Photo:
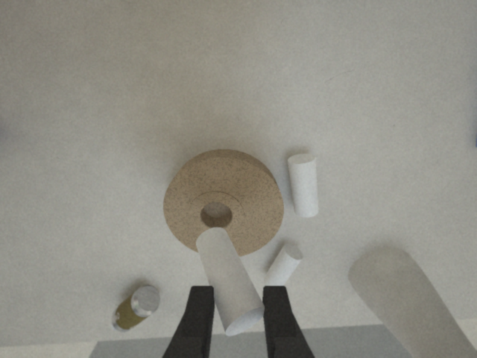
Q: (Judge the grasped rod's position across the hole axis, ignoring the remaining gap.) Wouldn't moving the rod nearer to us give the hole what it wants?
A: No
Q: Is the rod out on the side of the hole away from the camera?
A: No
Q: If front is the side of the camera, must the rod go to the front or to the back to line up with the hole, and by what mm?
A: To the back, 5.6 mm.
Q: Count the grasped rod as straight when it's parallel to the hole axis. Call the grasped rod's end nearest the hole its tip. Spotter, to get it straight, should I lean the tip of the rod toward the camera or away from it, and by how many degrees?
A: Away from the camera, 5°
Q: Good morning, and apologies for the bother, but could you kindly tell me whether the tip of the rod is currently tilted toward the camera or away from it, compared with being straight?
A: Toward
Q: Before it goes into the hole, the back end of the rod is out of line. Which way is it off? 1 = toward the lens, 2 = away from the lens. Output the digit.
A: 2
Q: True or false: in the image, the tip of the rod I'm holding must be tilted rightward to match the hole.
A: True
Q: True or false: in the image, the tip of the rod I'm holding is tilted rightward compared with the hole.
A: False
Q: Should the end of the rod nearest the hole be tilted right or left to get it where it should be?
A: right
